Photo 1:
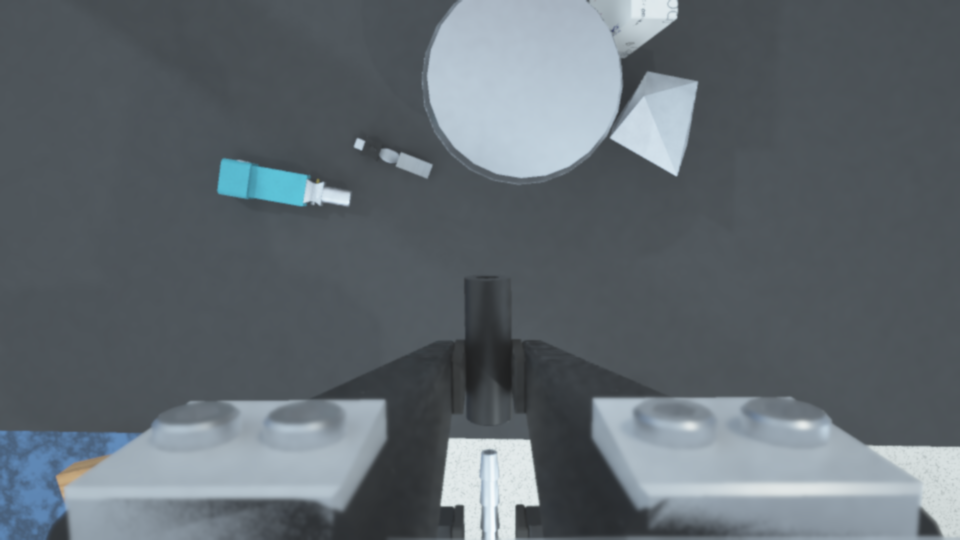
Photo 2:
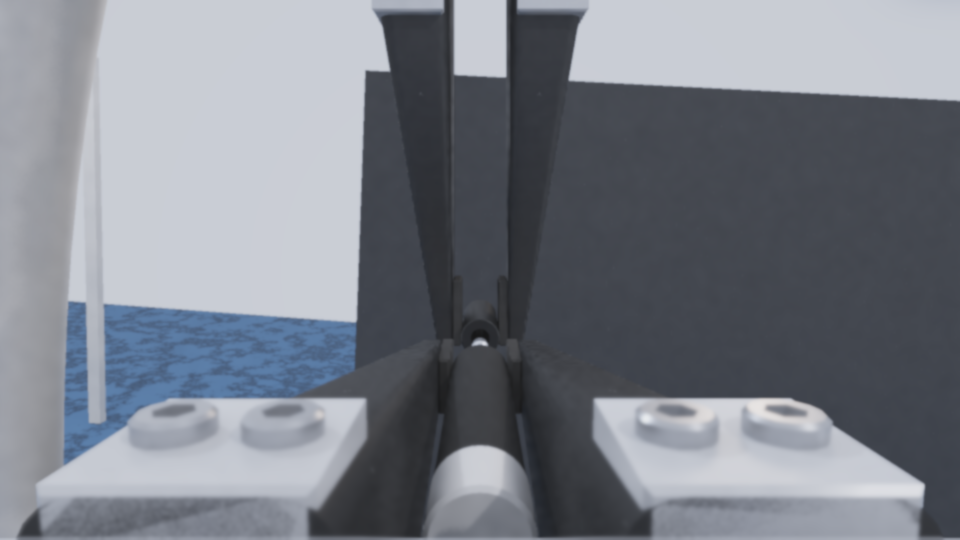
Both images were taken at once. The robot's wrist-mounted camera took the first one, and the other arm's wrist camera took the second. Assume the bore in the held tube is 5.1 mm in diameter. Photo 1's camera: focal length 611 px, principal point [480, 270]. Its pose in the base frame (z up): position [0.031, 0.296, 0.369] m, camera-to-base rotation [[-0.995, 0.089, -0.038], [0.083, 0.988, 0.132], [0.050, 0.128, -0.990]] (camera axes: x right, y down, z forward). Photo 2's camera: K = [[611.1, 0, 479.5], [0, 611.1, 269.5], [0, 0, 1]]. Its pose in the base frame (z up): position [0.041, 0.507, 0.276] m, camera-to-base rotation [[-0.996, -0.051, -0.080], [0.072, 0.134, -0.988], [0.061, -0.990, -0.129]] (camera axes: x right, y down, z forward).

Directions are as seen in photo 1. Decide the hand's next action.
It's lined up and straight, so push it straight on.
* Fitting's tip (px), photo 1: [489, 452]
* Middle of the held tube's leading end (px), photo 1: [489, 418]
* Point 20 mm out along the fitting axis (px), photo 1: [488, 366]
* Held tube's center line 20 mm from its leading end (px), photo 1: [488, 331]
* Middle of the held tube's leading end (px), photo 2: [480, 338]
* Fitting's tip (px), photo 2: [479, 345]
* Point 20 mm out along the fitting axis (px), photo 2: [479, 328]
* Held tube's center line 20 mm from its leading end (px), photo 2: [480, 323]
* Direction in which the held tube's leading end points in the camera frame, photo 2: [0.00, 0.11, -0.99]
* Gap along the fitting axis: 8.0 mm
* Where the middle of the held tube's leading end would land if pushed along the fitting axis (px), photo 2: [480, 345]
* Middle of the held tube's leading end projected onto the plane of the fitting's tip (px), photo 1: [489, 452]
